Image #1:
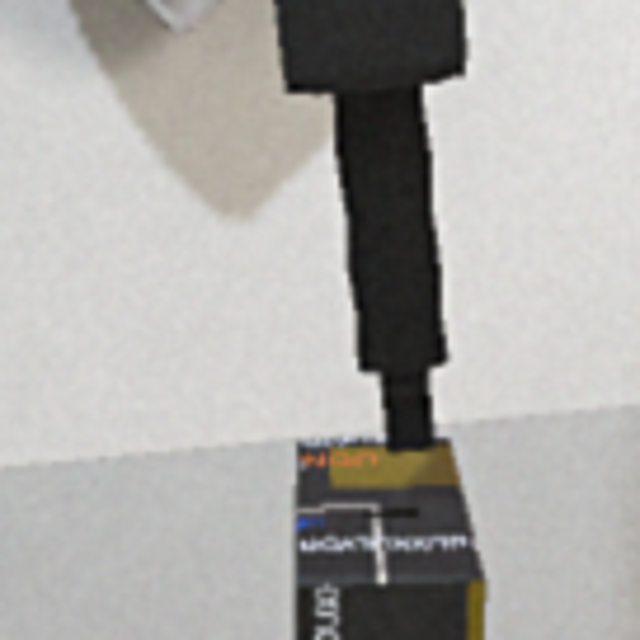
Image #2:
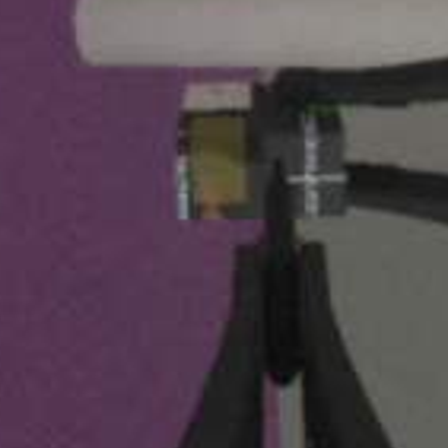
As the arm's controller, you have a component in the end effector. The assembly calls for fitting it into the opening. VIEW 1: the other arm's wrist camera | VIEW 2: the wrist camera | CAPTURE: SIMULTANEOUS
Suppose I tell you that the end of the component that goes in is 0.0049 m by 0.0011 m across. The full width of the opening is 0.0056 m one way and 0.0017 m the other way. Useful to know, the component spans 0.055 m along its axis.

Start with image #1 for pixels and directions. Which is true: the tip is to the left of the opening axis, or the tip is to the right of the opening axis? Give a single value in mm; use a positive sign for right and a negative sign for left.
2

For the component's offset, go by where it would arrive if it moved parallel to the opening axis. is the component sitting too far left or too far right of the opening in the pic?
too far right
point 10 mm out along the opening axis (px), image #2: x=279, y=191

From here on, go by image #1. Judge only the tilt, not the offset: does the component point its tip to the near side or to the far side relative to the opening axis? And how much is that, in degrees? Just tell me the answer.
near side, 1 deg
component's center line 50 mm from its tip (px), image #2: x=281, y=337

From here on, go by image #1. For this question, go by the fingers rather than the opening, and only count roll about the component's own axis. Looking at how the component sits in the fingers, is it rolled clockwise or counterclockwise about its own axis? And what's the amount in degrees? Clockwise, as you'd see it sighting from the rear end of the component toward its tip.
Can't tell exactly from this view: probably between 5 deg clockwise and 25 deg counterclockwise. I'd look again from closer, or from another side.
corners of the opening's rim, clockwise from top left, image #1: x=362, y=509, x=418, y=508, x=420, y=516, x=363, y=517
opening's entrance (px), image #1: x=391, y=513
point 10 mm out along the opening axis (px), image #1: x=391, y=418
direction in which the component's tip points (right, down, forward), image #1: [0.09, 0.97, 0.25]
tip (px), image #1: x=411, y=450
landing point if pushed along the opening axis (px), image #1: x=411, y=512
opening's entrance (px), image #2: x=277, y=172
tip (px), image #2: x=278, y=174

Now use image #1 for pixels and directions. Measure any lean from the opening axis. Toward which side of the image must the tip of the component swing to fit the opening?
Left

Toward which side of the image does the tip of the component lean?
Right

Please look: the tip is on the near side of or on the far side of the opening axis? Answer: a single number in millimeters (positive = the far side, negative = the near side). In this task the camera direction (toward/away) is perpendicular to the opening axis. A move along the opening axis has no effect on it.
0

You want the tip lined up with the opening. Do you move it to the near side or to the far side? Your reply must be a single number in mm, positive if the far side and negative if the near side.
0
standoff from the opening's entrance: 7 mm

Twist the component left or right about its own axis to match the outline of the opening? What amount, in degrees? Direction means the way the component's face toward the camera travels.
Can't tell exactly from this view: somewhere between 18 deg left and 12 deg right. I'd look again from closer, or from another side.
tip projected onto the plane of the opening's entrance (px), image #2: x=277, y=162
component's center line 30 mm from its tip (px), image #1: x=383, y=149
